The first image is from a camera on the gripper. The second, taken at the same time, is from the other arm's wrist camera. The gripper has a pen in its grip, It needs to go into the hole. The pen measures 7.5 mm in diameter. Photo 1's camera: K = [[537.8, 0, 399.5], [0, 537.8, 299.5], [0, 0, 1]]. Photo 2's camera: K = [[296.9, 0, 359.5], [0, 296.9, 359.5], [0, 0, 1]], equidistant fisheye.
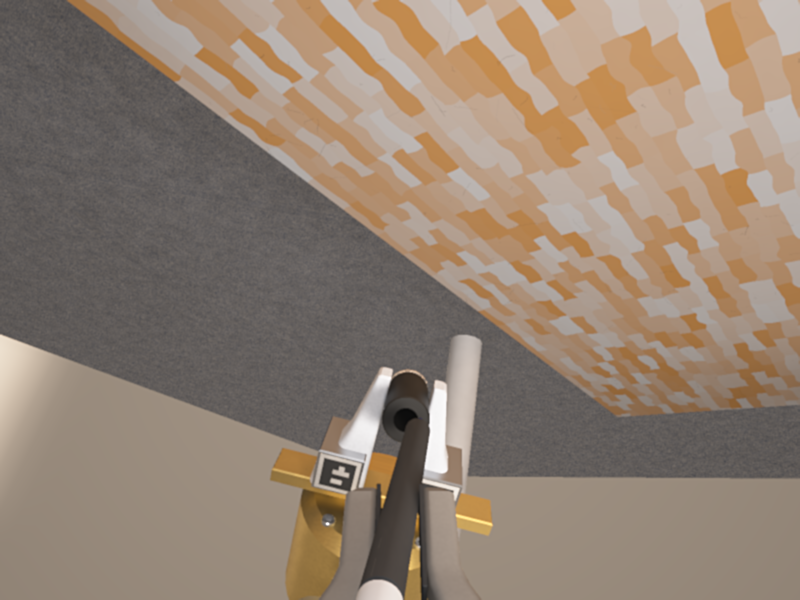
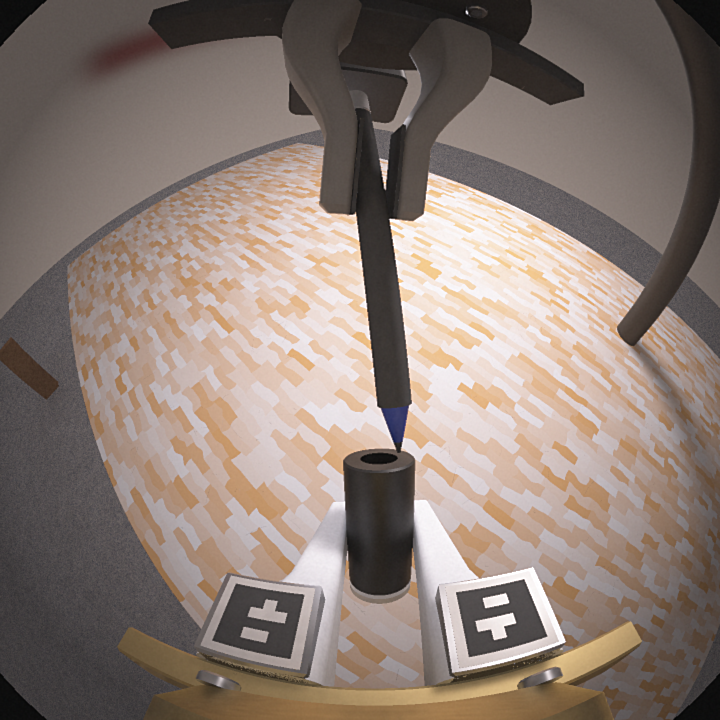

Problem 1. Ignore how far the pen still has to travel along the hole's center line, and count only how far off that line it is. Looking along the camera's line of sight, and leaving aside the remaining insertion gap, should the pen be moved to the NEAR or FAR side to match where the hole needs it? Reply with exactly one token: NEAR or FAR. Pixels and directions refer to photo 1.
FAR
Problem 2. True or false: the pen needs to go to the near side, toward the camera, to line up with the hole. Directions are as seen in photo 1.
False
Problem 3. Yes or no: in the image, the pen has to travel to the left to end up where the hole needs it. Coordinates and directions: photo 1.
Yes
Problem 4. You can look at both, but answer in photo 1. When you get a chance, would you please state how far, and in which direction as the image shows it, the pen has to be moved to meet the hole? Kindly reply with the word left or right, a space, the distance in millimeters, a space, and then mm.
left 5 mm
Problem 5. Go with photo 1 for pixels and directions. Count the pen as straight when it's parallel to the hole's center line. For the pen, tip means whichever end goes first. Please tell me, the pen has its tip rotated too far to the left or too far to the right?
Too far to the right.
